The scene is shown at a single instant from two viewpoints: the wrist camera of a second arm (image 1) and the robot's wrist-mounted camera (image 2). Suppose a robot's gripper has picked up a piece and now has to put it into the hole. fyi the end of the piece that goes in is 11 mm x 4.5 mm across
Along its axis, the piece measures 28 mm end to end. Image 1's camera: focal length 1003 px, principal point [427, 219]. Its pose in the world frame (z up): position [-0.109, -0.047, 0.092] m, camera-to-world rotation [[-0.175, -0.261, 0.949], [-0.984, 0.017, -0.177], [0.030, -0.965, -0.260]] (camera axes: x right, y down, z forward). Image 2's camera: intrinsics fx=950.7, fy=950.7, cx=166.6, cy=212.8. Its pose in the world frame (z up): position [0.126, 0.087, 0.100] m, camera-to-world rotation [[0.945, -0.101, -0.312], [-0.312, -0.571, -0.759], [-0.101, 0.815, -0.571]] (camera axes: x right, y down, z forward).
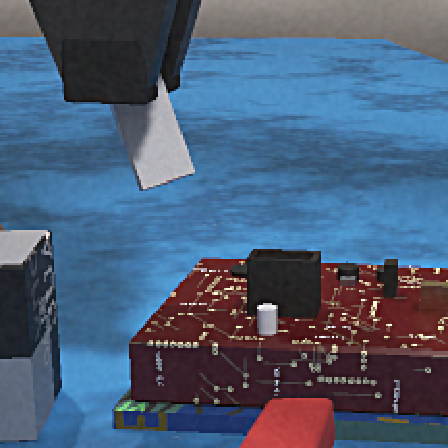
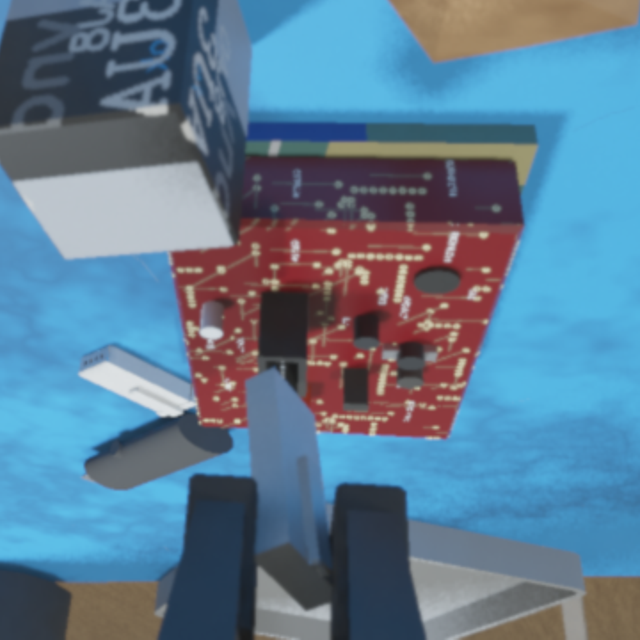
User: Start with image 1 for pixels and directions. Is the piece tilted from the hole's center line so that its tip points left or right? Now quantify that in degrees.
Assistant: Right, 17 degrees
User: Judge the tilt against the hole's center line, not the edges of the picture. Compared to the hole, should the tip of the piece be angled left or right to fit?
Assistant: Left.
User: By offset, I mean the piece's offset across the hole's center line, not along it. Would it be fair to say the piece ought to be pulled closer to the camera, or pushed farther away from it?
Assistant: pulled
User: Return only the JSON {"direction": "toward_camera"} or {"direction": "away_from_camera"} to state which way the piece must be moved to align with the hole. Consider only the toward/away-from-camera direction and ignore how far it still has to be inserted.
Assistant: {"direction": "toward_camera"}
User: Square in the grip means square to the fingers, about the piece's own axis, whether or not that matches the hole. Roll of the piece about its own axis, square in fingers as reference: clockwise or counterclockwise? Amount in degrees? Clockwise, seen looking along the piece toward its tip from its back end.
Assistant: Counterclockwise, 31 degrees
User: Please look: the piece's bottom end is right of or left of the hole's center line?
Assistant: Left
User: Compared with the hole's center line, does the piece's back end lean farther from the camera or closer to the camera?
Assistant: Farther
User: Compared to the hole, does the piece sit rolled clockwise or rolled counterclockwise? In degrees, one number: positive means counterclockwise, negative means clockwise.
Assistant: 30
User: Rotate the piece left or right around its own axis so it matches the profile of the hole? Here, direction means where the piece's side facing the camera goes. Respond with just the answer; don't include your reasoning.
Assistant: Left
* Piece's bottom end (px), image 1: [167, 182]
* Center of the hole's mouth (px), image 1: [284, 255]
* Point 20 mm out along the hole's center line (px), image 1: [283, 160]
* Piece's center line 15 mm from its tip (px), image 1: [143, 112]
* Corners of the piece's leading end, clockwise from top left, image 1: [140, 191], [191, 174], [195, 173], [143, 190]
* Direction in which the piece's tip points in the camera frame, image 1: [0.30, 0.94, 0.13]
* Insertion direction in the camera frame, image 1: [-0.03, 0.97, 0.26]
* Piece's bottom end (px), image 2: [280, 396]
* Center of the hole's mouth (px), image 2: [282, 377]
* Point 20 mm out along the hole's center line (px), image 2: [278, 495]
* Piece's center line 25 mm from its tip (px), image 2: [295, 554]
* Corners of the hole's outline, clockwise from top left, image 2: [265, 360], [298, 362], [297, 393], [267, 392]
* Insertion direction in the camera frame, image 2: [0.10, -0.81, 0.57]
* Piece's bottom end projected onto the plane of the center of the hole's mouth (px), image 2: [283, 305]
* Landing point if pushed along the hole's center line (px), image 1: [170, 250]
